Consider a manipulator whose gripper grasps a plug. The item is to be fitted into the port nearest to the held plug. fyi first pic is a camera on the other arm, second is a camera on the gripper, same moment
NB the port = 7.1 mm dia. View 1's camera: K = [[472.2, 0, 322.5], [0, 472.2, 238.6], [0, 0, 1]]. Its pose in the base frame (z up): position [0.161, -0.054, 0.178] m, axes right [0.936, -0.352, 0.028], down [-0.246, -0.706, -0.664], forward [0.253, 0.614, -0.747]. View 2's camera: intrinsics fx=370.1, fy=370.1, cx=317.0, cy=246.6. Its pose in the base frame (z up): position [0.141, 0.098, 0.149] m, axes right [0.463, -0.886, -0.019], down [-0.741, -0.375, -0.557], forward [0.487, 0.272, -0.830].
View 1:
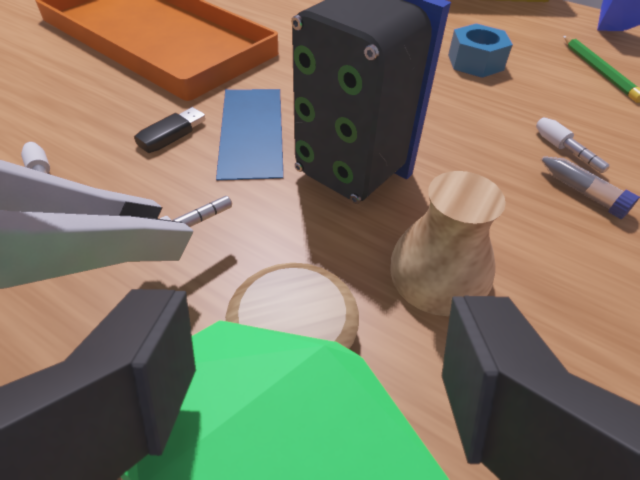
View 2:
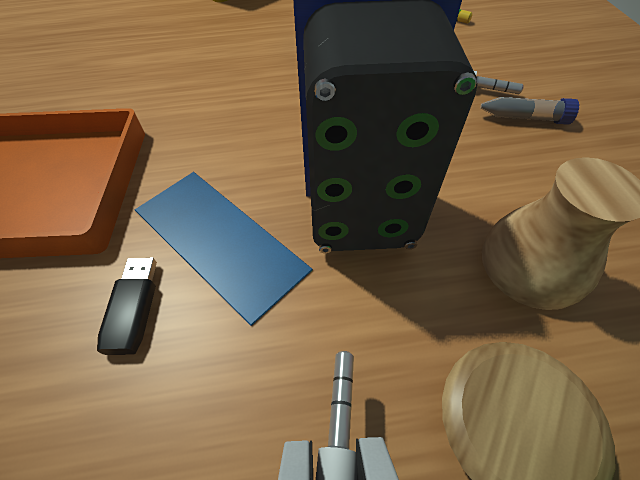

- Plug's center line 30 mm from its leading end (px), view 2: [338, 451]
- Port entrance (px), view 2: [333, 231]
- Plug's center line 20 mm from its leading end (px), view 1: [191, 218]
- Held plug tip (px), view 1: [229, 200]
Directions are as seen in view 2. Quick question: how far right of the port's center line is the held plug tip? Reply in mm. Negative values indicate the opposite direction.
+0.4
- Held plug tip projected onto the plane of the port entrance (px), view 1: [305, 147]
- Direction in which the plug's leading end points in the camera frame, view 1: [0.74, -0.43, 0.51]
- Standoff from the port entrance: 54.1 mm
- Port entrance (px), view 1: [304, 151]
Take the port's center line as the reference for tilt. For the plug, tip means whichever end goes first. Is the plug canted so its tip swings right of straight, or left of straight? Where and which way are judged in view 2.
Right
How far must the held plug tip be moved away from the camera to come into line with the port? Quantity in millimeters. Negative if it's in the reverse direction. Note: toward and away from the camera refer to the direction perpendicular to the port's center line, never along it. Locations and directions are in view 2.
+2.7
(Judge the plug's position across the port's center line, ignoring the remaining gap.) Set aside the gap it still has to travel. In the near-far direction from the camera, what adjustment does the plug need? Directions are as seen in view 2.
Move it farther from the camera.
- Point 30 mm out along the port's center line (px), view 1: [265, 179]
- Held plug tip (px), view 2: [344, 353]
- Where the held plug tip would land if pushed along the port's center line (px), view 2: [334, 227]
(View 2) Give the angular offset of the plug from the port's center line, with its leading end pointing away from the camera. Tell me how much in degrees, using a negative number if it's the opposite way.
+5
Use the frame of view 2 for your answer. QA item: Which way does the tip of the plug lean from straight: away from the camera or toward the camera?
The tip leans 5° away from the camera.
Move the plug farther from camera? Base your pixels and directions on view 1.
Yes
